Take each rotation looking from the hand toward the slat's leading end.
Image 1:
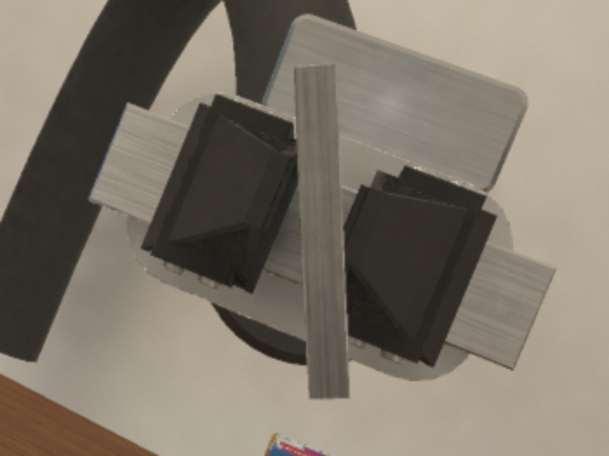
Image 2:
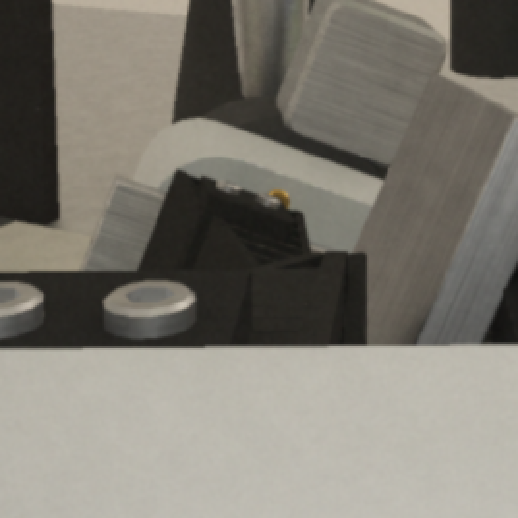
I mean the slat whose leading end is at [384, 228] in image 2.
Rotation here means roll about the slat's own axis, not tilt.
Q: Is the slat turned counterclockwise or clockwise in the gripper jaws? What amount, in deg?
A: 25° clockwise
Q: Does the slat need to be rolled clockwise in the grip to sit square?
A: no
